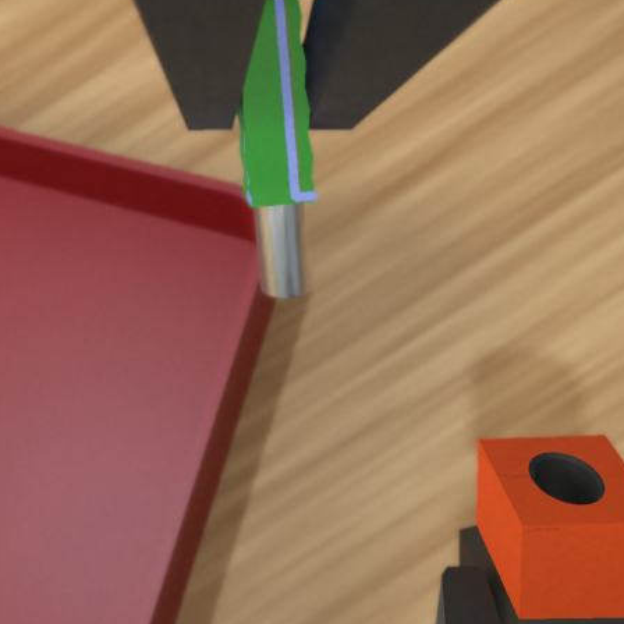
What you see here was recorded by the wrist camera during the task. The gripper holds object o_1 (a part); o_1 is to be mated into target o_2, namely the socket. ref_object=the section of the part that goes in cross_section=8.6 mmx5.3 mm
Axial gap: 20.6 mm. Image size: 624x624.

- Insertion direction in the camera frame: [0.10, 0.95, 0.30]
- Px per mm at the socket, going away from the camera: 5.2
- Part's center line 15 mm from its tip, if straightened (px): x=281, y=153
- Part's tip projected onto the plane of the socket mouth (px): x=291, y=460
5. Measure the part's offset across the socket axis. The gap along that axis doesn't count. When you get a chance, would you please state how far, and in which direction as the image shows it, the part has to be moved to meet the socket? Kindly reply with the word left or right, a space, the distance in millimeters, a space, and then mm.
right 28.0 mm
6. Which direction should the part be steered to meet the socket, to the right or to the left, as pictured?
It should be steered to the right.
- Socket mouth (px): x=566, y=477
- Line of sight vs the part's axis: 78 degrees
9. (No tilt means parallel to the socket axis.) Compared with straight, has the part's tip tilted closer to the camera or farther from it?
Closer to the camera.
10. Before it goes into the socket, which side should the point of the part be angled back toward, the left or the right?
It should be angled back toward the left.
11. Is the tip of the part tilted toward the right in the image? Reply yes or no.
yes
